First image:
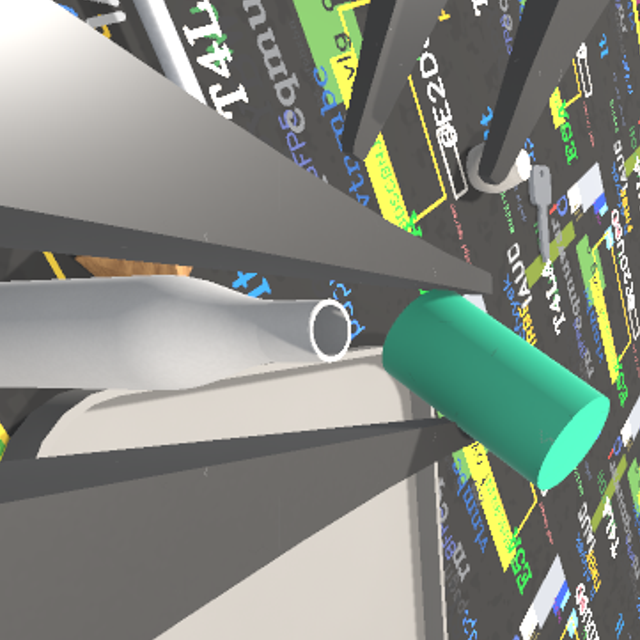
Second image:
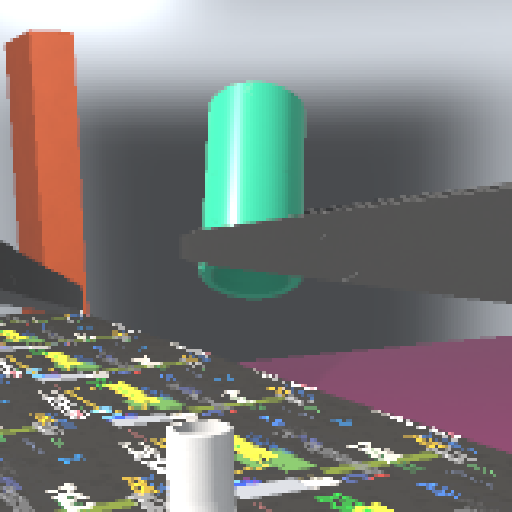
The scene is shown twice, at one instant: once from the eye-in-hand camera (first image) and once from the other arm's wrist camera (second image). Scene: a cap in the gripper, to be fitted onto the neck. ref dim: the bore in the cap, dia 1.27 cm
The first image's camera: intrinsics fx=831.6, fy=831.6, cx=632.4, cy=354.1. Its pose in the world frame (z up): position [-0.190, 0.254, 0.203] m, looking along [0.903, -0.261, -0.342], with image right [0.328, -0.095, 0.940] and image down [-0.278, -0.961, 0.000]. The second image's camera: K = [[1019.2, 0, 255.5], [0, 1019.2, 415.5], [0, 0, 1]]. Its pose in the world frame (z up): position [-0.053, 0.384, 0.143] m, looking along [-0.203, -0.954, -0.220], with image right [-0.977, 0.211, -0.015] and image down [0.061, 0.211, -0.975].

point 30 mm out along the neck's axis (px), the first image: [484, 328]
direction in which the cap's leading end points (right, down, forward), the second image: [-0.03, 0.94, -0.33]
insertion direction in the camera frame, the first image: [-0.94, 0.00, 0.34]
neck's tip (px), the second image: [199, 427]
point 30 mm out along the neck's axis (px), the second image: [194, 239]
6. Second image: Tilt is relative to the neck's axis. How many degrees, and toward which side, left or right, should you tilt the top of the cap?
4 degrees, left
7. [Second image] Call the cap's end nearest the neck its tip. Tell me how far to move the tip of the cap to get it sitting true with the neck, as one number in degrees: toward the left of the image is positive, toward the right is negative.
-4°
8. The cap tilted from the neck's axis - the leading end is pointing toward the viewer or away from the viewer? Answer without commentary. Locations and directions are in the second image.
toward
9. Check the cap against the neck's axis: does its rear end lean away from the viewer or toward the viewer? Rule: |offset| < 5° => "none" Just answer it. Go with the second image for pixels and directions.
away
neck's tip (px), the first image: [331, 330]
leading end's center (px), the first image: [420, 331]
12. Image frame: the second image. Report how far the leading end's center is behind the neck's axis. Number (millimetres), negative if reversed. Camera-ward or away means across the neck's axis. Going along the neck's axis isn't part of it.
-0.3
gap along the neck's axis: 24.1 mm
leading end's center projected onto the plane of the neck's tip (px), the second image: [253, 426]
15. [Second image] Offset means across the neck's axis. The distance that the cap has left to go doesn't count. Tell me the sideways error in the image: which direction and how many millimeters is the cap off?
Right, 8.7 mm
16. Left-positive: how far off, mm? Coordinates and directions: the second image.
-8.7 mm
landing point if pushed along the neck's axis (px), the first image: [294, 332]
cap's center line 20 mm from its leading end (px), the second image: [255, 166]
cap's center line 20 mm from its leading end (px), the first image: [519, 403]
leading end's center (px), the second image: [251, 276]
